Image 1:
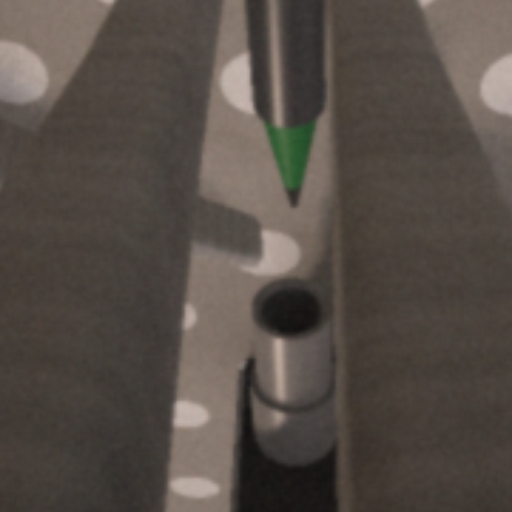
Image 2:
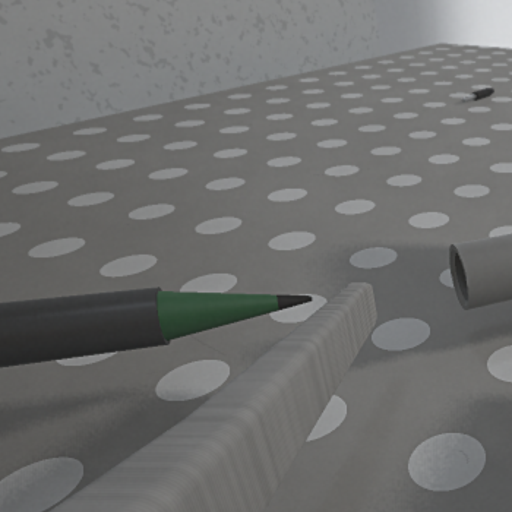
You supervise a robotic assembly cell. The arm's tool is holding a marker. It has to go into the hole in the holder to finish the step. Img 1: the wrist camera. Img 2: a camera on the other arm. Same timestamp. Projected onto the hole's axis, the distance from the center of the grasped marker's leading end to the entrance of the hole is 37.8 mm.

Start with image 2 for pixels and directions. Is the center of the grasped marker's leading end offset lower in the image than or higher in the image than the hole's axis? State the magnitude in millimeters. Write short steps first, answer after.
Leading end at (312, 298), hole at (458, 277)
Gap along the axis ≈ 37.8 mm
Pushed straight in, it lands at (456, 269)
Its miss has a component of 8.0 px up in the image
Scale that way ≈ 3.6 px/mm
Offset = 8.0 / 3.6 = 2.2 mm
Answer: 2.2 mm higher
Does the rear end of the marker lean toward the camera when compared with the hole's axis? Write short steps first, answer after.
Leading end at (312, 298)
50 mm back along its center line: (59, 328)
If it were straight, that would be at (69, 346)
The difference has a component of 5.9 px toward the camera
At about 2.04 px/mm, that's 5.9 / 2.04 = 2.9 mm
Its rear end leans asin(2.9 / 50) = 3° that way, so its leading end points away from the camera
Answer: Yes
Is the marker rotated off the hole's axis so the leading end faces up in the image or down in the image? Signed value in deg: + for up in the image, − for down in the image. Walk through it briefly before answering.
Leading end at (312, 298)
50 mm back along its center line: (59, 328)
If it were straight, that would be at (69, 346)
The difference has a component of 19.9 px up in the image
At about 4.65 px/mm, that's 19.9 / 4.65 = 4.3 mm
Its rear end leans asin(4.3 / 50) = 5° that way, so its leading end points down in the image
Answer: -5
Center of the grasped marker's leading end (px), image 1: (294, 205)
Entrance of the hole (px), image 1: (291, 307)
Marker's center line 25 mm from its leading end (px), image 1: (290, 124)
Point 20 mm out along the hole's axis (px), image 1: (289, 254)
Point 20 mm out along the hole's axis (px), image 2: (385, 292)
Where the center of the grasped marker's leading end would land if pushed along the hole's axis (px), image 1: (296, 314)
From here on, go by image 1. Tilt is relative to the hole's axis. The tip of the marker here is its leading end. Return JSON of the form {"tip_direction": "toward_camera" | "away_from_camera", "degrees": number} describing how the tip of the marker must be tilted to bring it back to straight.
{"tip_direction": "toward_camera", "degrees": 6}
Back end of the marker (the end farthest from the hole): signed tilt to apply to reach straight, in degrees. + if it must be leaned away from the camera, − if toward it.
6°
